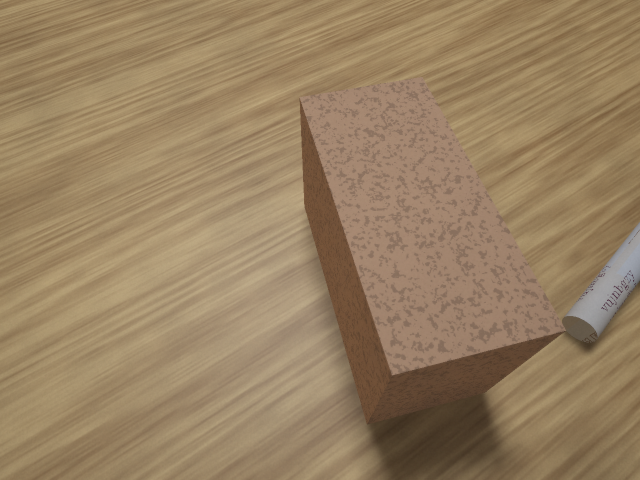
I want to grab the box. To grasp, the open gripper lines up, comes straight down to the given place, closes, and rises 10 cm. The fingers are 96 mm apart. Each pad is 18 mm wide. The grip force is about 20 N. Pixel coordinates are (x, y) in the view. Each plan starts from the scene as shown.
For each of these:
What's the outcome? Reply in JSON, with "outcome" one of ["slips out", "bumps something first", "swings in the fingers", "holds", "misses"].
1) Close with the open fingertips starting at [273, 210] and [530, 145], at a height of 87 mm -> {"outcome": "misses"}
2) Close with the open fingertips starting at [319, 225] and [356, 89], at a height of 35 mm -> {"outcome": "bumps something first"}
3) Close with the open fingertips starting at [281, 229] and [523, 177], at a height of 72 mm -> {"outcome": "holds"}
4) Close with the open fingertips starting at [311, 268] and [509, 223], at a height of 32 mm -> {"outcome": "holds"}
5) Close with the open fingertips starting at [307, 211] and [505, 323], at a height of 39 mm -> {"outcome": "bumps something first"}
